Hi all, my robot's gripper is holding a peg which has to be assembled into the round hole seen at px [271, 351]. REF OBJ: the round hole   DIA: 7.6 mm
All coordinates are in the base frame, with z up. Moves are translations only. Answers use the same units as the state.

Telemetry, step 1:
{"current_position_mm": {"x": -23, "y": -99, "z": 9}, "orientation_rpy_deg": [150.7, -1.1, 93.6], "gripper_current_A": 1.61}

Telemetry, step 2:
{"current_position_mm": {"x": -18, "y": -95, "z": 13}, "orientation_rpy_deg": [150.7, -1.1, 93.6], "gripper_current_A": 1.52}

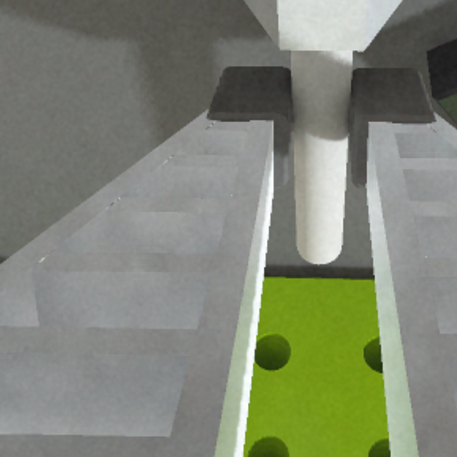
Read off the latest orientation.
[150.7, -1.1, 93.6]
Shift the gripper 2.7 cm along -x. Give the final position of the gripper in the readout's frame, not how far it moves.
{"x": -45, "y": -95, "z": 13}
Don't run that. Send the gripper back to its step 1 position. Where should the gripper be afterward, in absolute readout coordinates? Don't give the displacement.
{"x": -23, "y": -99, "z": 9}
